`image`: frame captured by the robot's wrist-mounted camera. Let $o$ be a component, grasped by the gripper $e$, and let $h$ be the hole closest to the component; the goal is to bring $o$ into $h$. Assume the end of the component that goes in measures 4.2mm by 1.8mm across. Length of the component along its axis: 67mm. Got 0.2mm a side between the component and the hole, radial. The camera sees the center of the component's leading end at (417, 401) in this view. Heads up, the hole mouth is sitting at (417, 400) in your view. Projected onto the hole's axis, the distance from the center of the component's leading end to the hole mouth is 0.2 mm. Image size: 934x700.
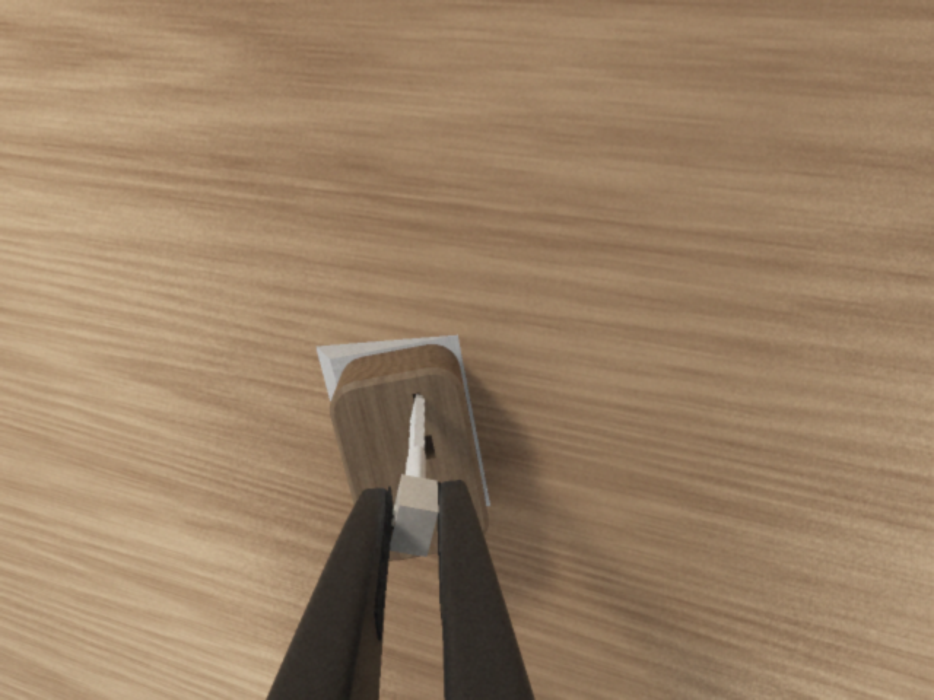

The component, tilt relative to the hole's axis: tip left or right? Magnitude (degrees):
0.0°
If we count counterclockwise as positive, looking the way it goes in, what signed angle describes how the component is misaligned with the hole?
-23.8°
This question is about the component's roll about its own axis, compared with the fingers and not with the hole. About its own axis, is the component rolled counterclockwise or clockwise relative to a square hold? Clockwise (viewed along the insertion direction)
Clockwise
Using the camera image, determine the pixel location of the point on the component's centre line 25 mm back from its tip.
(416, 437)
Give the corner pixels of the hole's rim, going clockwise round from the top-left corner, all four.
(412, 394), (419, 392), (422, 407), (415, 408)
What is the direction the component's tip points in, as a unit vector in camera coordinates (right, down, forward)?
[-0.06, -0.29, 0.95]
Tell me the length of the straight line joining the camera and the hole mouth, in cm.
18.5 cm
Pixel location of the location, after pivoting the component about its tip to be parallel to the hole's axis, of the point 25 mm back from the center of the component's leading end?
(416, 437)
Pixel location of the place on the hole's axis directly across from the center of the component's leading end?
(417, 400)
